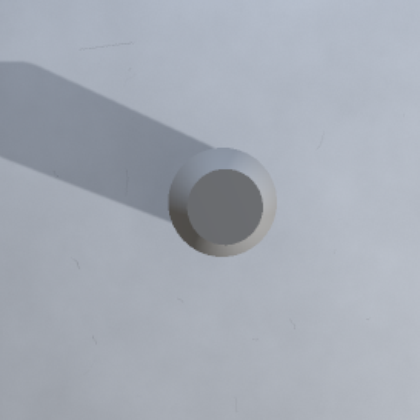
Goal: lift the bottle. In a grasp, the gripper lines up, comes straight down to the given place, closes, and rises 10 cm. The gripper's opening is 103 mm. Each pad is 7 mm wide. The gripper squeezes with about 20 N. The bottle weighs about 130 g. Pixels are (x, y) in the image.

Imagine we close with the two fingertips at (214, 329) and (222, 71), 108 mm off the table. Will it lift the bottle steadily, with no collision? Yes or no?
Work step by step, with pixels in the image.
Way in: clear.
The fingers overlap it by 21 mm from their tips.
Width at the pads: 27 mm
Once gripped, the pads press on it head-on.
Weight: about 130 g
Center of mass: (220, 199), 2 mm horizontally from the middle of where it's gripped
The pads can hold that.
Answer: Yes
